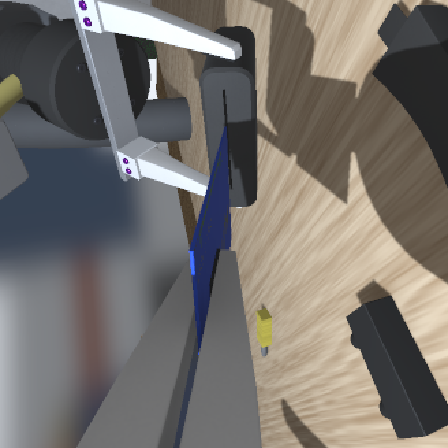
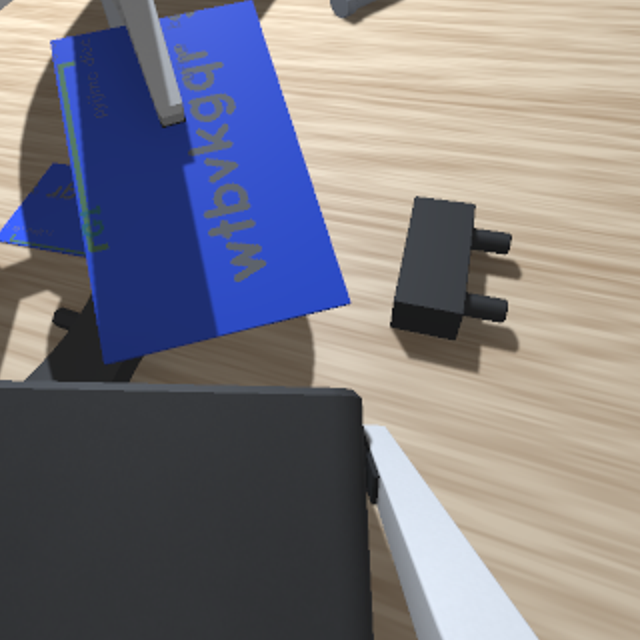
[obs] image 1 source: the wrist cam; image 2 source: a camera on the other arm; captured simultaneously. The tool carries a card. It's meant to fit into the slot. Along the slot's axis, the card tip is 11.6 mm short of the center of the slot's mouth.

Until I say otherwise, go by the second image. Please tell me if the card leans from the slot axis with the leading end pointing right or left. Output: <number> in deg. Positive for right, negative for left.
15
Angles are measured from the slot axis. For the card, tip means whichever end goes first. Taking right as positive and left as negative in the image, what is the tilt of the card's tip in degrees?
15°
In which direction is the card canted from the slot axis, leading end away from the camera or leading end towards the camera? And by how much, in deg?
towards, 2 deg
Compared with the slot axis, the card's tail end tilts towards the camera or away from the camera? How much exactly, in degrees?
away, 2 deg
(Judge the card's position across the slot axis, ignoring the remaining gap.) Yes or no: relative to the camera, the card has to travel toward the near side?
No
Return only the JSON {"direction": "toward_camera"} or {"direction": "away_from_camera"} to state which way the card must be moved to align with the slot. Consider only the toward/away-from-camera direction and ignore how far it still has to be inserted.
{"direction": "away_from_camera"}
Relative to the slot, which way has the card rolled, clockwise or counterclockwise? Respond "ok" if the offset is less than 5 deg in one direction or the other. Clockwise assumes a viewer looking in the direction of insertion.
ok
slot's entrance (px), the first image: [227, 144]
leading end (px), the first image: [228, 184]
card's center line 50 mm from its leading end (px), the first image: [216, 253]
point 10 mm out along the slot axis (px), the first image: [226, 157]
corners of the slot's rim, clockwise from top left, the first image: [222, 92], [225, 92], [232, 188], [230, 188]
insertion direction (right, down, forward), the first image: [0.02, -0.57, 0.82]
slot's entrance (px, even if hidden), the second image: [161, 388]
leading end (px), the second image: [230, 334]
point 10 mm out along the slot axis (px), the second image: [164, 339]
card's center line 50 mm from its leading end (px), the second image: [181, 136]
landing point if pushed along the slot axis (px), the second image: [228, 389]
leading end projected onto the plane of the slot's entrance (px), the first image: [229, 168]
